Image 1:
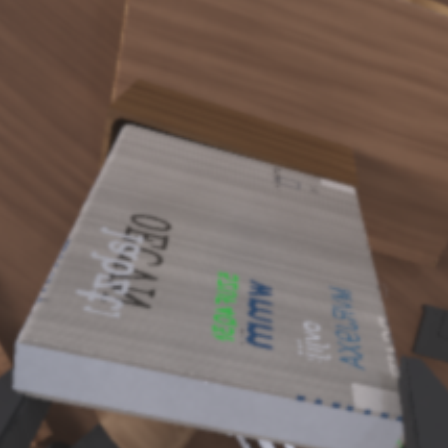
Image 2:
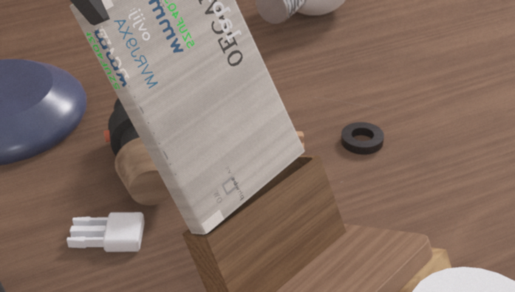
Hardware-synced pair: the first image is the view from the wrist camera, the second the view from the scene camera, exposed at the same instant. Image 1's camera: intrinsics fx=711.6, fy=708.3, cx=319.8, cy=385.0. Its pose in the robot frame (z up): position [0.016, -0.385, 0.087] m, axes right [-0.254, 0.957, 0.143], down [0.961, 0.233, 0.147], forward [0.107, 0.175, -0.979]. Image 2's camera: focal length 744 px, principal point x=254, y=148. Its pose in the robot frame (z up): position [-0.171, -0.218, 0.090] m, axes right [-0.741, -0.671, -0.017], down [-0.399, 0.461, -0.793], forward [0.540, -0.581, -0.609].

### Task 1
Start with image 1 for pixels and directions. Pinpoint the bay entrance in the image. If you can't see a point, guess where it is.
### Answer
x=230, y=177
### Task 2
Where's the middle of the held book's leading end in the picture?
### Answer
x=240, y=176
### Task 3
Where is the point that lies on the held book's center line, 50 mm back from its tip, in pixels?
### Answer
x=232, y=265
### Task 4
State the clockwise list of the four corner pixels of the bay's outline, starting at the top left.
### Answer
x=113, y=114, x=351, y=189, x=336, y=233, x=105, y=164
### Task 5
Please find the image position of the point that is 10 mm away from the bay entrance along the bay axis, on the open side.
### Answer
x=226, y=189
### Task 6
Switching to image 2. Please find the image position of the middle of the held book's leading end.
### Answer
x=250, y=190
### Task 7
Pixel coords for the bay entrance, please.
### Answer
x=253, y=193
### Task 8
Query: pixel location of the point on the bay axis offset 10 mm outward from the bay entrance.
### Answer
x=245, y=171
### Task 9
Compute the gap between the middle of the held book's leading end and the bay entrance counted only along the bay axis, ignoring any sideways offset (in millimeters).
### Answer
3.0 mm
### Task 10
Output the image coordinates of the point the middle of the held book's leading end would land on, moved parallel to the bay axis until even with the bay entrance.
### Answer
x=252, y=196
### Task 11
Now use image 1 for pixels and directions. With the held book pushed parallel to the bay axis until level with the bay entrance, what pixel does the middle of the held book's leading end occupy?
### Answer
x=241, y=172
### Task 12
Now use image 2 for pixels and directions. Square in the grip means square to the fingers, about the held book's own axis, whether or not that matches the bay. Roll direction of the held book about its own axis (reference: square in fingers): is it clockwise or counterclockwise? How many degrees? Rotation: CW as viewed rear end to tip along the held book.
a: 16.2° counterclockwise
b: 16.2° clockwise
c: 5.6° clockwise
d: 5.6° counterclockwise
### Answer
b
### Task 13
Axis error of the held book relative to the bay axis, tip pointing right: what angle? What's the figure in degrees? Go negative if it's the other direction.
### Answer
5.1
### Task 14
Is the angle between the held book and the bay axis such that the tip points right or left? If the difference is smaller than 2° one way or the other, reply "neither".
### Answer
Right
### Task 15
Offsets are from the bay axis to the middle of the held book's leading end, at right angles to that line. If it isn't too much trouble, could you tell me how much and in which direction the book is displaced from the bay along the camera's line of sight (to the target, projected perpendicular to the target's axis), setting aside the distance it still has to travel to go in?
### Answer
3.2 mm toward the camera
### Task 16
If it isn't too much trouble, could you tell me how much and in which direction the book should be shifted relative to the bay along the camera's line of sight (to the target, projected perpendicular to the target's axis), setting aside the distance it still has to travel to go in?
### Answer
3.2 mm away from the camera
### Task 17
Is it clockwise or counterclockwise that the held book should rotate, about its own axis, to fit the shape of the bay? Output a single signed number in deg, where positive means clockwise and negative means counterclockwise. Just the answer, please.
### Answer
0.5
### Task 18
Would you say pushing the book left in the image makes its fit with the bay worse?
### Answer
Yes
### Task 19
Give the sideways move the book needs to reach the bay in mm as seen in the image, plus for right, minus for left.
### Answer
+0.9 mm
